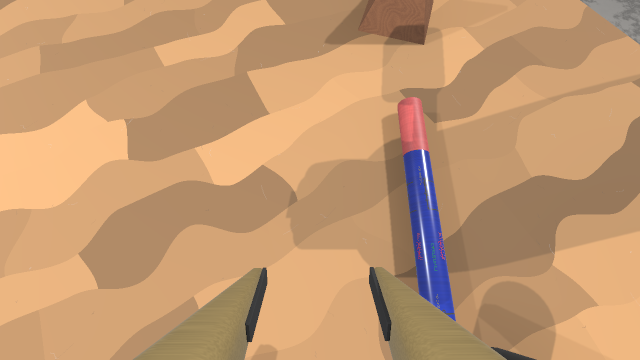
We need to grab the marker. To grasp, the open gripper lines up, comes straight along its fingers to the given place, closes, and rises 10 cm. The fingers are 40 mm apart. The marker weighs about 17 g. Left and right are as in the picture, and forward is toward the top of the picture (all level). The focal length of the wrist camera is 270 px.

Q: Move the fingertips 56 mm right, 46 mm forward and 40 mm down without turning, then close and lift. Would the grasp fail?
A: No.

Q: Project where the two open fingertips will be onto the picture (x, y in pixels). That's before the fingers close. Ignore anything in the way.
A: (379, 196) and (446, 196)

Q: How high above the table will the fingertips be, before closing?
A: 10 mm
